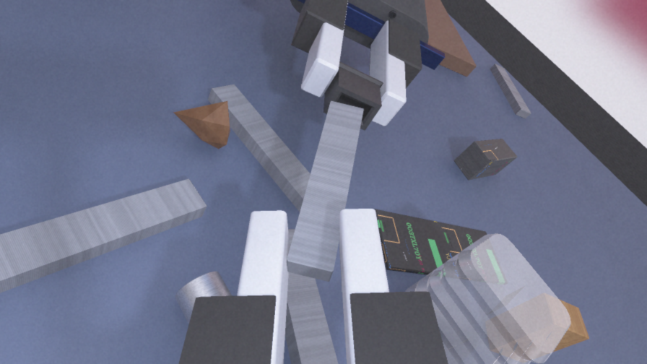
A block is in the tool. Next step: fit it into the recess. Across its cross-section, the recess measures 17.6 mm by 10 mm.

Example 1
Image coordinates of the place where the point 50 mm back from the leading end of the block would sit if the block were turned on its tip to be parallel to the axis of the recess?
(345, 179)
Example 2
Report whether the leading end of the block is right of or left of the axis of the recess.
left
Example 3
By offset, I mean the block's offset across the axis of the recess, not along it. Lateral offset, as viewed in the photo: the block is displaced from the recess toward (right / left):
Left
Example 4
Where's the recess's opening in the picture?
(352, 109)
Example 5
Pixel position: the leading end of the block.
(345, 111)
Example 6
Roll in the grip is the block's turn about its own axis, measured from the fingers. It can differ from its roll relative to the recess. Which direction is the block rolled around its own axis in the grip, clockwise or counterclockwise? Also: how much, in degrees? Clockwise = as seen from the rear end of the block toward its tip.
clockwise, 9 deg
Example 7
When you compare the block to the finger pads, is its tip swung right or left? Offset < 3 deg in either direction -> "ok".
right
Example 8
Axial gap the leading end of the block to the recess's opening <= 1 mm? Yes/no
no
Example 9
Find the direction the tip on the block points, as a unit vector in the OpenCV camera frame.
[0.18, -0.74, 0.64]
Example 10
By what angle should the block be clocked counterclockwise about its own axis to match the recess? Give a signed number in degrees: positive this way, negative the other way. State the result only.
-16
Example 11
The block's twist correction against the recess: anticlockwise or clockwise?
The twist correction is clockwise.
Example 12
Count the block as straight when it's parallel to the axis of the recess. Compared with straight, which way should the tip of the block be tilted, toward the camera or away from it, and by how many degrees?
Away from the camera, 6°
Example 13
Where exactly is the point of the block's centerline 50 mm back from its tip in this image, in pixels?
(327, 187)
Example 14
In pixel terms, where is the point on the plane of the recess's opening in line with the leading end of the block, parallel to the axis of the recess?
(345, 101)
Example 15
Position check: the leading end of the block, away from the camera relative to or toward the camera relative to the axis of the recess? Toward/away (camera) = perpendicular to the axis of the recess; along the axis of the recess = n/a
toward
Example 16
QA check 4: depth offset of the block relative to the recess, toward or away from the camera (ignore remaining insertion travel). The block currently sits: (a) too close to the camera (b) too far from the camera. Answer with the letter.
a
